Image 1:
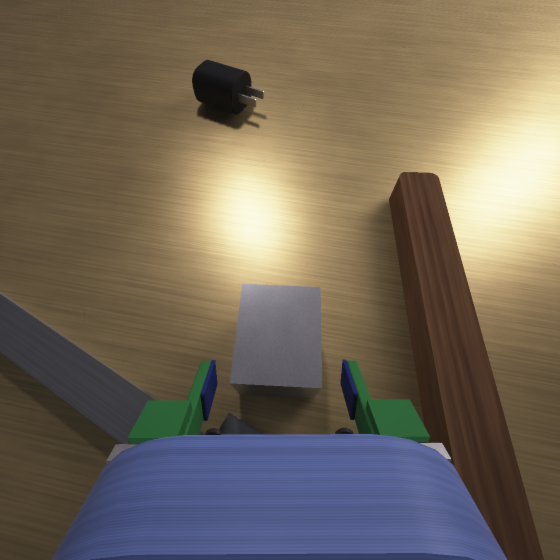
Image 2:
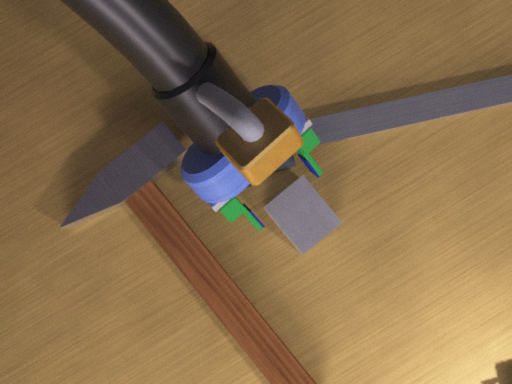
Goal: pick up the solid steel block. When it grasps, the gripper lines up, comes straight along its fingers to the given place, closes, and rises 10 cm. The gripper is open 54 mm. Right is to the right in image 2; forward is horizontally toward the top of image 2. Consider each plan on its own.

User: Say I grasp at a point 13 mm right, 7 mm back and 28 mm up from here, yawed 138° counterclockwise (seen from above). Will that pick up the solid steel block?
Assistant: No.

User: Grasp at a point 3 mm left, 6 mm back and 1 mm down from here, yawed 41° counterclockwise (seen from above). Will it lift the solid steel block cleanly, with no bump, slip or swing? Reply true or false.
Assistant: false

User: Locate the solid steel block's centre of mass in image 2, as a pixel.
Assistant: (301, 215)

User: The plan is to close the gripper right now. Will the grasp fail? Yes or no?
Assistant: No

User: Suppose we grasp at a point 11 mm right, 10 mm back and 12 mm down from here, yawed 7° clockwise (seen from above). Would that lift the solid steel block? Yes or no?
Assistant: Yes

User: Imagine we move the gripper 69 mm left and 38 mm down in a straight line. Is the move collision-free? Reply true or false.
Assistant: false

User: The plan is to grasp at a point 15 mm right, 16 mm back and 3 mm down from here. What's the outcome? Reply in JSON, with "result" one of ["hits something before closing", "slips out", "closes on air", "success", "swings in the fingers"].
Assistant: {"result": "success"}

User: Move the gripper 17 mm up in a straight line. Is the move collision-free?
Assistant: Yes.

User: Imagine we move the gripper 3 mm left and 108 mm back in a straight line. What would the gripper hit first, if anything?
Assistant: The solid steel block

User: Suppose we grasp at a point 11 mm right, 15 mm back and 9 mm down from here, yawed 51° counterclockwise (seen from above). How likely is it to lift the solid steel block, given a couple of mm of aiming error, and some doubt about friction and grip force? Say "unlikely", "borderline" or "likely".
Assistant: unlikely
